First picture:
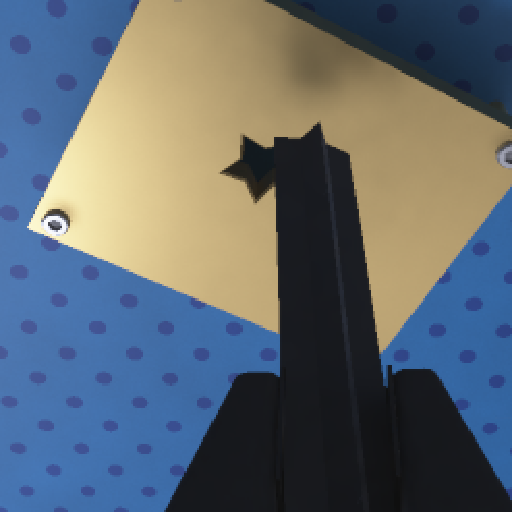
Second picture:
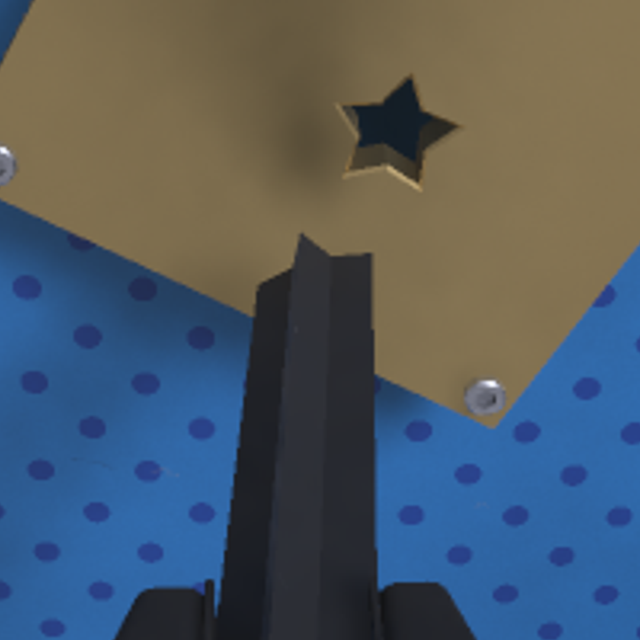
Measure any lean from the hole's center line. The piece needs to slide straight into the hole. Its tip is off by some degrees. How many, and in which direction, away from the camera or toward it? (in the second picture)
3 degrees, away from the camera.
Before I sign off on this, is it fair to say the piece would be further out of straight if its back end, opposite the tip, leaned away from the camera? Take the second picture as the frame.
No
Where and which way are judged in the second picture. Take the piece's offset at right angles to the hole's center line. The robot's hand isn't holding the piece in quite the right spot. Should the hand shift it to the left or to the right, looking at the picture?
It should shift it to the right.
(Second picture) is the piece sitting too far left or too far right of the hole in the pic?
too far left
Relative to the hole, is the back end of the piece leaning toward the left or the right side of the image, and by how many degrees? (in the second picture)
Toward the left side, 3 degrees
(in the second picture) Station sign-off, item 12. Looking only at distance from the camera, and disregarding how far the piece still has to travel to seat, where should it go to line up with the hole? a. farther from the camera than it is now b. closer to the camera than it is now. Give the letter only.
b
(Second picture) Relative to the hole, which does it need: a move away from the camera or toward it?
toward
